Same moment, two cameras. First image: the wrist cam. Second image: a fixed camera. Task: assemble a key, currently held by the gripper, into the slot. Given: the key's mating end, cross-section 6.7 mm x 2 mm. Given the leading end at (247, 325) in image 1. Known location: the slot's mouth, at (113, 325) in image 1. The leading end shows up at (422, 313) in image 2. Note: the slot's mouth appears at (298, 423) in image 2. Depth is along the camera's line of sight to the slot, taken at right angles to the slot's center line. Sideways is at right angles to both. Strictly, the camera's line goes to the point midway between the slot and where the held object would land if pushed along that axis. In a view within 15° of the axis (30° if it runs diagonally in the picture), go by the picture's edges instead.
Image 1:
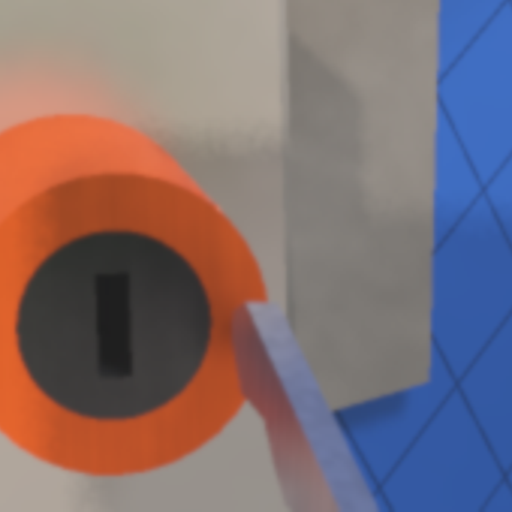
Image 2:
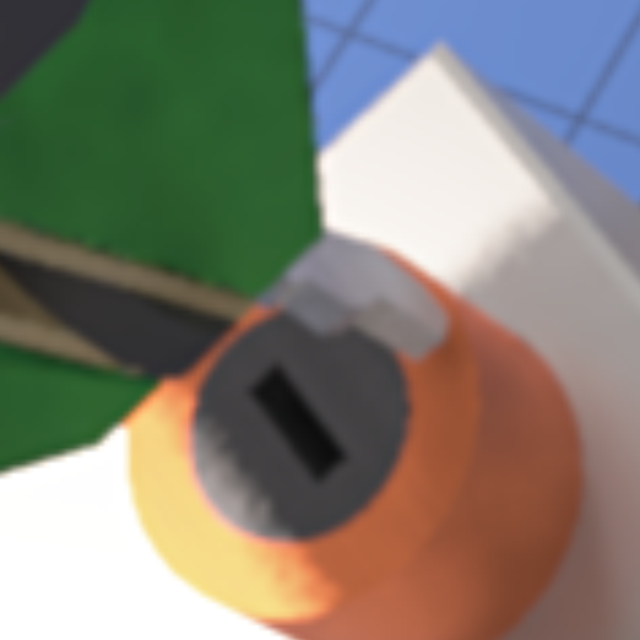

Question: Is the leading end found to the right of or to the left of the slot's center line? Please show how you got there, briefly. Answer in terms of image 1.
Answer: Leading end at (247, 325), slot at (113, 325)
Gap along the axis ≈ 0.4 mm
Pushed straight in, it lands at (245, 323)
Its miss has a component of 132.3 px to the right
Scale that way ≈ 15.49 px/mm
Offset = 132.3 / 15.49 = 8.5 mm
=> right
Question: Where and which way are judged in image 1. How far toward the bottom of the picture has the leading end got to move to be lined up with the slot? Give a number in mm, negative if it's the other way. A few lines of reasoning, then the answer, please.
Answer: Leading end at (247, 325), slot at (113, 325)
Gap along the axis ≈ 0.4 mm
Pushed straight in, it lands at (245, 323)
Its miss has a component of 1.6 px toward the top of the picture
Scale that way ≈ 15.06 px/mm
Offset = 1.6 / 15.06 = 0.1 mm
=> +0.1
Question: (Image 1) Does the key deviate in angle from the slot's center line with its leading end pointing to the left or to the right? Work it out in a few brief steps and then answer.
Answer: Leading end at (247, 325)
10 mm back along its center line: (287, 415)
If it were straight, that would be at (303, 394)
The difference has a component of 14.4 px to the left
At about 17.06 px/mm, that's 14.4 / 17.06 = 0.8 mm
Its tail end leans asin(0.8 / 10) = 5° that way, so its leading end points to the right
=> right
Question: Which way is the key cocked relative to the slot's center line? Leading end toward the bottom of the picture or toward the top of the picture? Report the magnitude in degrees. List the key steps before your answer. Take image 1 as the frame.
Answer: Leading end at (247, 325)
10 mm back along its center line: (287, 415)
If it were straight, that would be at (303, 394)
The difference has a component of 22.5 px toward the bottom of the picture
At about 16.53 px/mm, that's 22.5 / 16.53 = 1.4 mm
Its tail end leans asin(1.4 / 10) = 8° that way, so its leading end points toward the top of the picture
=> up, 8°
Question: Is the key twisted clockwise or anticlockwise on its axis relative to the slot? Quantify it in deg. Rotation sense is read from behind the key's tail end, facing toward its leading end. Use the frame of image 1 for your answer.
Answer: clockwise, 2°
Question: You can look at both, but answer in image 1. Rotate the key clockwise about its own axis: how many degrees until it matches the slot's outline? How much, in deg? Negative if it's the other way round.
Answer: -2
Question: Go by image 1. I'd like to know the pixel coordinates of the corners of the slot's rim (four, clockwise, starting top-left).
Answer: (94, 274), (128, 272), (132, 376), (98, 378)
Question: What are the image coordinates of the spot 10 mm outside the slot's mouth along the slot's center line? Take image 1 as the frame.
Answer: (155, 394)
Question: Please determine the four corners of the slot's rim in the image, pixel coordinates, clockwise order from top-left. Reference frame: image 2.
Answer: (247, 390), (278, 361), (349, 456), (318, 486)
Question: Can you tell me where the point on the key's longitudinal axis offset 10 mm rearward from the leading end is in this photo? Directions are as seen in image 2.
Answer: (336, 284)
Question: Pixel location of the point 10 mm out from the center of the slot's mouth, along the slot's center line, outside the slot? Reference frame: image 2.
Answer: (206, 368)
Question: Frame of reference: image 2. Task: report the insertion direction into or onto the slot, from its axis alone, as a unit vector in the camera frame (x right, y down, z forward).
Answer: [0.41, 0.35, 0.84]
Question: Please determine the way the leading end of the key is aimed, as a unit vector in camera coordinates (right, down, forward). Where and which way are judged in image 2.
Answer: [0.40, 0.20, 0.90]
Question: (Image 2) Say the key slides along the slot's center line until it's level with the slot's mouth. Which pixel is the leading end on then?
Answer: (425, 315)
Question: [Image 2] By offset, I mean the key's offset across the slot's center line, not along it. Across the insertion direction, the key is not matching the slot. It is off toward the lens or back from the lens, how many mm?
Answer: Toward the lens, 2.8 mm.
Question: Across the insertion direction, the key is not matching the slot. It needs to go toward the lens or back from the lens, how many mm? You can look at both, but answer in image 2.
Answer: Back from the lens, 2.8 mm.
